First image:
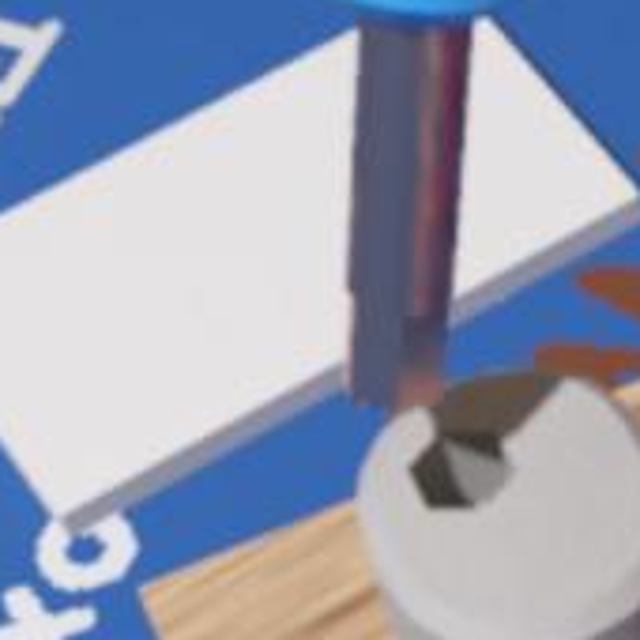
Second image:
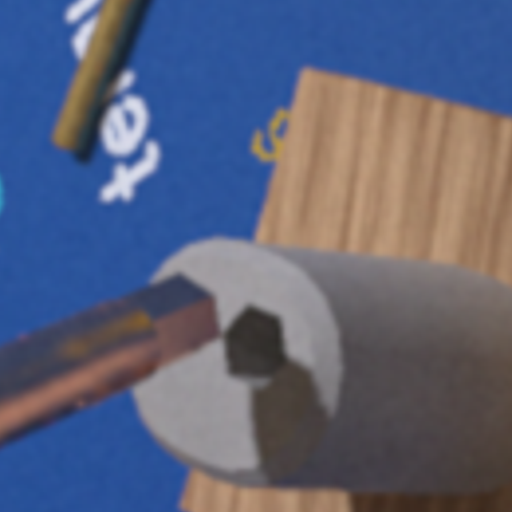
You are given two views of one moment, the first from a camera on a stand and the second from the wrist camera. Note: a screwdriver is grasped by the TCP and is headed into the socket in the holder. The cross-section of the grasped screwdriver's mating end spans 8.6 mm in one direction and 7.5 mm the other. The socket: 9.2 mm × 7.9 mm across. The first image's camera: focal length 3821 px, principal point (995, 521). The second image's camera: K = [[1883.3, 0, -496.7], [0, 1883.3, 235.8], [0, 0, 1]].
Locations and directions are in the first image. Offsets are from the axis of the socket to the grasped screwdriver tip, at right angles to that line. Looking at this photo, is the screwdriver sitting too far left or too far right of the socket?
It's sitting too far left.
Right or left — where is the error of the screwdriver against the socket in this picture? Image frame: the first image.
Left
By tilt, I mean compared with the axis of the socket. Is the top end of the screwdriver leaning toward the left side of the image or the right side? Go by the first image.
Right side
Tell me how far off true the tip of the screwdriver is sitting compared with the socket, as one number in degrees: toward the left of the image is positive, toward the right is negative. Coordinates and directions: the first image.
15°
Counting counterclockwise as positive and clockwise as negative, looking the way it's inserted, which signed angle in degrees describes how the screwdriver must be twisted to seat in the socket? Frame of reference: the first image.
16°
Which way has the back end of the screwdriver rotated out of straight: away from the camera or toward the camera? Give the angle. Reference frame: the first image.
Away from the camera, 15°
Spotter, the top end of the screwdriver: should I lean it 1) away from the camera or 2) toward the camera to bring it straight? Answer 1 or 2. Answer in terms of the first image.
2
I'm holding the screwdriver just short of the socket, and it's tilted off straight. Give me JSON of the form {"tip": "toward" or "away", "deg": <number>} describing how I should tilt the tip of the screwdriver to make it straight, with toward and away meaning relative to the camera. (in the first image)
{"tip": "away", "deg": 15}
